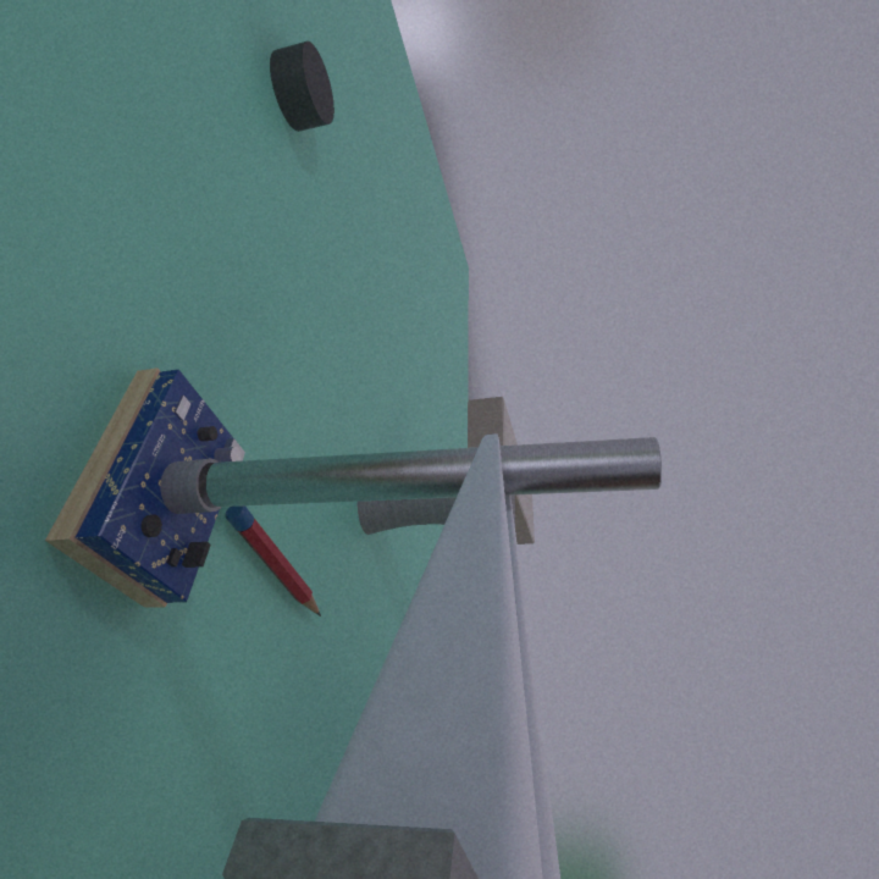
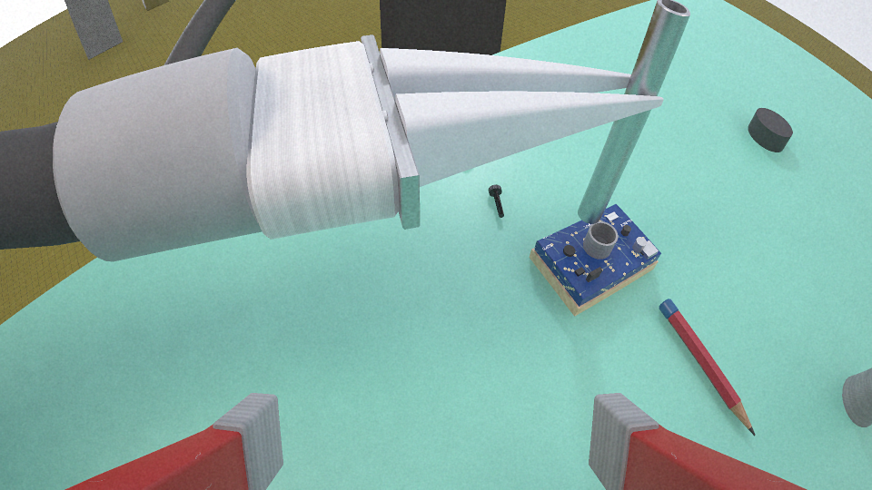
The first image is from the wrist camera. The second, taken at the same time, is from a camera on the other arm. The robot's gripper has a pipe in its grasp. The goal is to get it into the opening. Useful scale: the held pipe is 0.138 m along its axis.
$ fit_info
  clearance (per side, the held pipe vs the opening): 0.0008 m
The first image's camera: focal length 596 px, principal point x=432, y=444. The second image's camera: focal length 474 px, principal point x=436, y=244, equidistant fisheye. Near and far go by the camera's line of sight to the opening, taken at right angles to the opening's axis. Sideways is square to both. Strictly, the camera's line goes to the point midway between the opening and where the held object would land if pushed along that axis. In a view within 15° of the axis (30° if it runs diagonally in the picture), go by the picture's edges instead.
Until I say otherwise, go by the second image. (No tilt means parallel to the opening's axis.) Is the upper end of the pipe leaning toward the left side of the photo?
No

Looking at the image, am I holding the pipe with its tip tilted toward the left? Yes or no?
Yes

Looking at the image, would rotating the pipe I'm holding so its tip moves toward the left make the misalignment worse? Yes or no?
Yes

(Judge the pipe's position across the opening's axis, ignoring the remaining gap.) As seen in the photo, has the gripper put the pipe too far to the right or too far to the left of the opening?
It has put it too far to the left.

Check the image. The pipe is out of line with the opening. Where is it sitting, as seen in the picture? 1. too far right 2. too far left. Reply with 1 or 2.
2

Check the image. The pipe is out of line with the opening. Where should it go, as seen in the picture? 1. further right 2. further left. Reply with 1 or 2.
1

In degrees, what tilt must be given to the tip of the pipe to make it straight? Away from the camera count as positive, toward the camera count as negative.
-2°
